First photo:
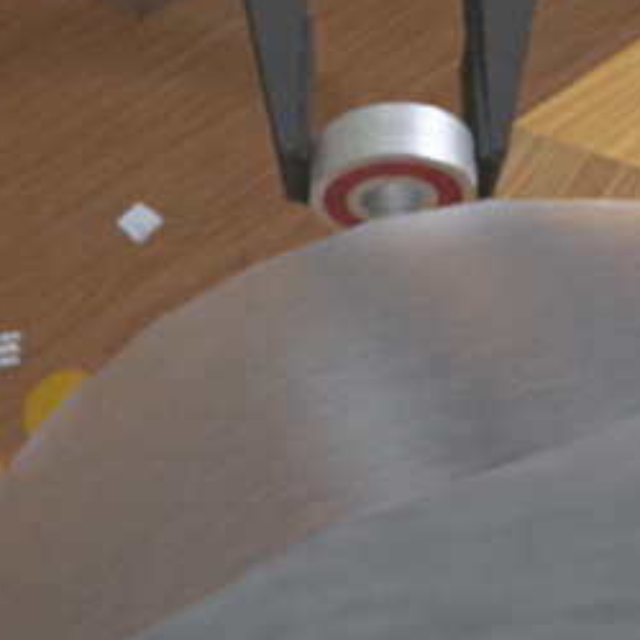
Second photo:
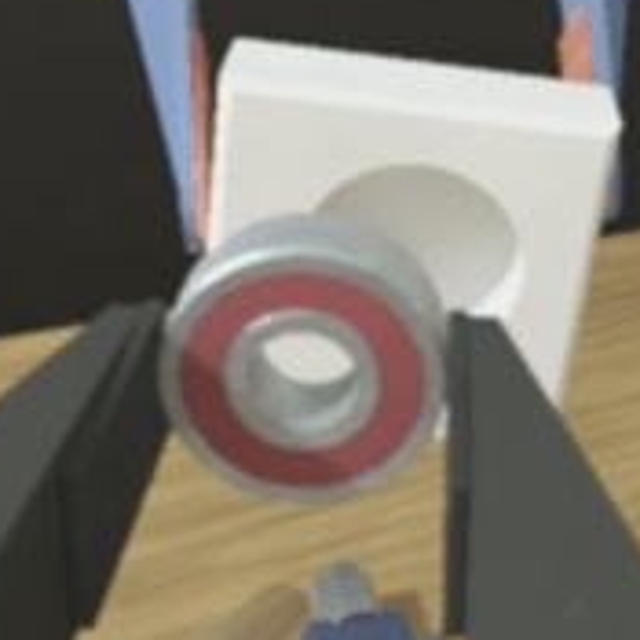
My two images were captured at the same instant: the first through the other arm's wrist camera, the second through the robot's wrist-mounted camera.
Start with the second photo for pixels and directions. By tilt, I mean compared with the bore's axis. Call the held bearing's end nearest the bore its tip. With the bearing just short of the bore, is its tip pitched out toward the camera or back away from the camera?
Back away from the camera
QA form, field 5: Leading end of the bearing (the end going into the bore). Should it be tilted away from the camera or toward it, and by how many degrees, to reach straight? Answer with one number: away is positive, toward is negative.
-4°
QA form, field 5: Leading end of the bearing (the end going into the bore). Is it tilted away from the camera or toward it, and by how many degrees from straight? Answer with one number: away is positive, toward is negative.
4°
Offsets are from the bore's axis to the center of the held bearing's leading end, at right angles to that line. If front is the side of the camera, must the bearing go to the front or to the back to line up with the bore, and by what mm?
To the back, 6.6 mm.
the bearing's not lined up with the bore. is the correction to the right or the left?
to the right
